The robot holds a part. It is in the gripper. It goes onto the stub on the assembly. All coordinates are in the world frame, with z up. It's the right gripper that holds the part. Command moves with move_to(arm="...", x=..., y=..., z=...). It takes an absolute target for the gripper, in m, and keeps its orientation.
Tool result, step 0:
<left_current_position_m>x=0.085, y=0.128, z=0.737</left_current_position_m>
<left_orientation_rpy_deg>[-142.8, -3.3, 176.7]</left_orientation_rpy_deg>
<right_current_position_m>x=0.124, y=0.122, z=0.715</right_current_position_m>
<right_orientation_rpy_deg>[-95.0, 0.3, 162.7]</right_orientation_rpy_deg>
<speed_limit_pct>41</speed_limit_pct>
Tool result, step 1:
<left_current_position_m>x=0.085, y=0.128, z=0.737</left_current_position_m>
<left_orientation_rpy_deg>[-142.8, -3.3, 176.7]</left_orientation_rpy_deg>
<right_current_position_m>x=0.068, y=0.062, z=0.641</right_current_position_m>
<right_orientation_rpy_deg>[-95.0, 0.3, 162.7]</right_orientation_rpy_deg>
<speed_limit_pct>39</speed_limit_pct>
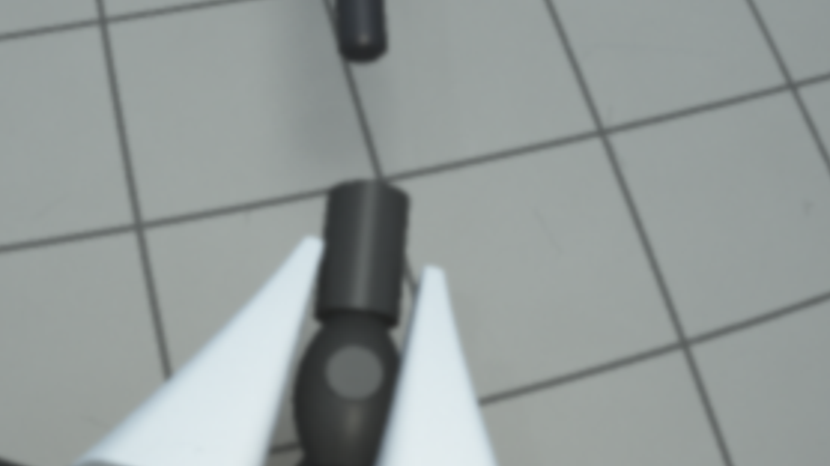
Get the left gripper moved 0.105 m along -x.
move_to(arm="left", x=-0.020, y=0.128, z=0.737)
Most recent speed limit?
39%
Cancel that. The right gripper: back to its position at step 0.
move_to(arm="right", x=0.124, y=0.122, z=0.715)
